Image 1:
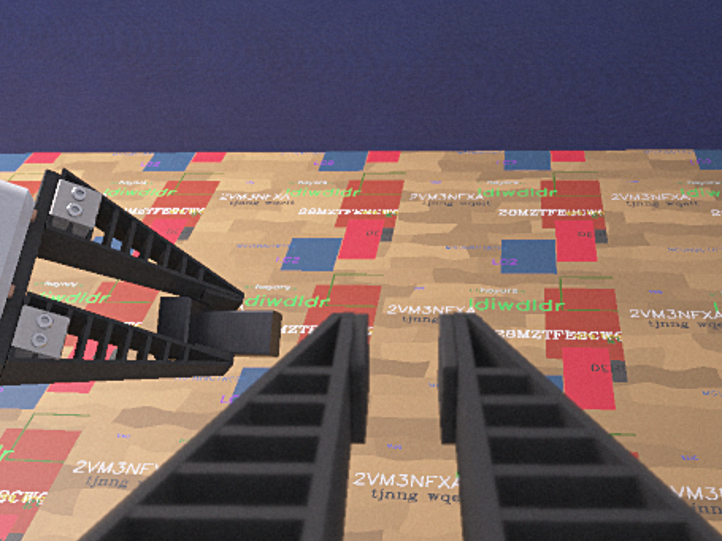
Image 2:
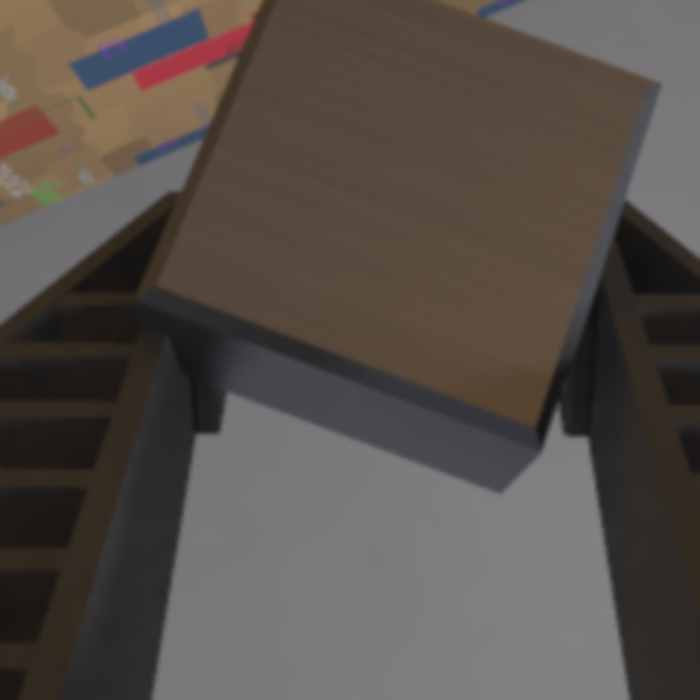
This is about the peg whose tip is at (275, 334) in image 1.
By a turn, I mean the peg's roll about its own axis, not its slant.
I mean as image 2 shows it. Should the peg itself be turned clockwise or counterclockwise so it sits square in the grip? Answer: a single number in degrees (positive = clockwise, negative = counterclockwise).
-19

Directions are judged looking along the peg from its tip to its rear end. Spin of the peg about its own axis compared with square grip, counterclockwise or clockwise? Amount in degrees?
19° counterclockwise

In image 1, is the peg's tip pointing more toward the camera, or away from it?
Toward
